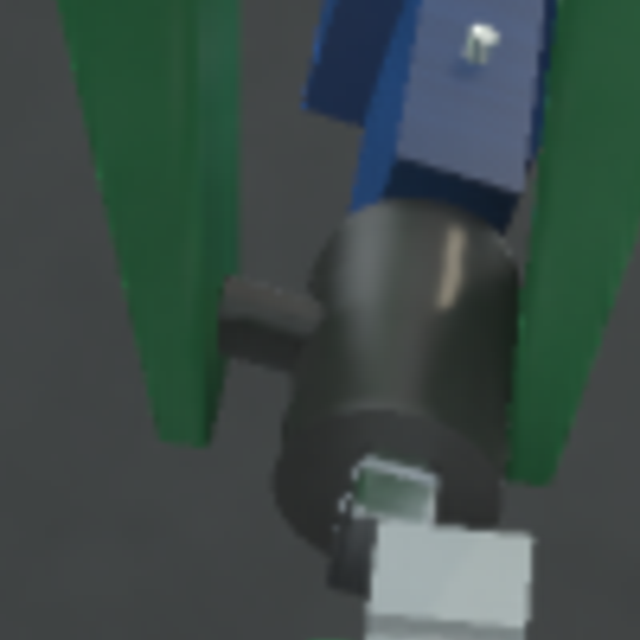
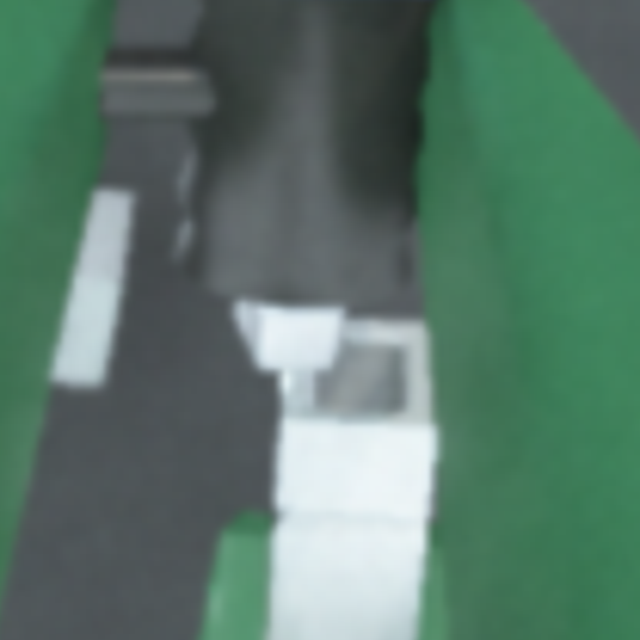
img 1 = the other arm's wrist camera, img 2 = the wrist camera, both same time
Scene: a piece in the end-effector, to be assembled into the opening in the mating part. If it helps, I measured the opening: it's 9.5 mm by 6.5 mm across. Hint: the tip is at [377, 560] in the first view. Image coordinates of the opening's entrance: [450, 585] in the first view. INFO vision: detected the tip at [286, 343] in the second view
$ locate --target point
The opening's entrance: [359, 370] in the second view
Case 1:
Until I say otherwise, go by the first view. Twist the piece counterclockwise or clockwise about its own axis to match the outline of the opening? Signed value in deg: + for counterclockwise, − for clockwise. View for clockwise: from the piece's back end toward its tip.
-13
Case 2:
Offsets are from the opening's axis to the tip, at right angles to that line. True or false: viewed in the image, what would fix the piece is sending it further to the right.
True
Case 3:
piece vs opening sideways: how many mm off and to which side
5.2 mm, left
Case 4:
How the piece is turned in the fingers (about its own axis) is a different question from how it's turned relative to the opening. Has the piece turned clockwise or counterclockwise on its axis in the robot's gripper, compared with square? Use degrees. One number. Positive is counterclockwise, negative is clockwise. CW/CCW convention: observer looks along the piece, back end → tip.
13
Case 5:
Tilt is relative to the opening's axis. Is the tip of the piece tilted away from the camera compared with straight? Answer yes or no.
no
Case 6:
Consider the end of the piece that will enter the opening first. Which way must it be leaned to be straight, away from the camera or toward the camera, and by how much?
Away from the camera, 7°
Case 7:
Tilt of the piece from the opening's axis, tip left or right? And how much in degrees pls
Left, 1°
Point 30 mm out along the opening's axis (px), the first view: [483, 255]
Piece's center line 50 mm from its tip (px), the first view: [445, 104]
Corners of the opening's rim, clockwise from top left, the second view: [314, 331], [404, 337], [406, 411], [312, 405]
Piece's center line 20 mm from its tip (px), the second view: [310, 74]
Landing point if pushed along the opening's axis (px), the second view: [285, 363]
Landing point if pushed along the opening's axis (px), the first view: [375, 579]
